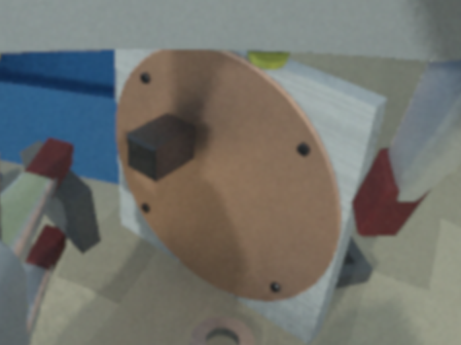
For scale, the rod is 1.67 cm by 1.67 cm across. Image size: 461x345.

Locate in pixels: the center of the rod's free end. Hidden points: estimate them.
(139, 158)
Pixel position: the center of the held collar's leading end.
(70, 191)
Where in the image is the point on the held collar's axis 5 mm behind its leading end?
(59, 198)
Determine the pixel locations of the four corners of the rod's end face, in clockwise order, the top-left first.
(126, 137), (152, 151), (152, 180), (127, 166)
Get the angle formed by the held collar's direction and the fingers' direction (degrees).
36
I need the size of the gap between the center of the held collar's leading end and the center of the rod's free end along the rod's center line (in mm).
33.7
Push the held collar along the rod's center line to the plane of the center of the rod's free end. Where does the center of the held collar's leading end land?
(133, 155)
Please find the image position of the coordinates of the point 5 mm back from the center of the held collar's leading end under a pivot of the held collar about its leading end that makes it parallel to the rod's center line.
(60, 197)
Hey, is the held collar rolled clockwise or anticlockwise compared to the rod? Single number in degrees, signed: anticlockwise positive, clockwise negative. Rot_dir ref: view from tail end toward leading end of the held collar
-8
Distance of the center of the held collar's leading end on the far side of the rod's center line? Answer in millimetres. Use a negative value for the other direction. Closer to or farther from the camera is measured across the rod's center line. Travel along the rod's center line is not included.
2.7
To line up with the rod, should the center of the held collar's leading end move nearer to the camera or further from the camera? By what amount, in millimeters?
2.7 mm nearer
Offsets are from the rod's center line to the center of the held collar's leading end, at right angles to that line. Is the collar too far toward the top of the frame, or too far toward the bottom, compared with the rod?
Too far toward the top
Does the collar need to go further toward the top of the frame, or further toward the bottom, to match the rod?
Further toward the bottom
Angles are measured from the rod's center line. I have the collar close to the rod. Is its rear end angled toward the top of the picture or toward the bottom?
Bottom
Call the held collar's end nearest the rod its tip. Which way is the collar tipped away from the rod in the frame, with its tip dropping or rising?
rising
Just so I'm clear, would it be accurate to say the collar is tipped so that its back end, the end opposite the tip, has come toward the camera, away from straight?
No
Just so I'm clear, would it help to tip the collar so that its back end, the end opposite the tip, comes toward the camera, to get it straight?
Yes
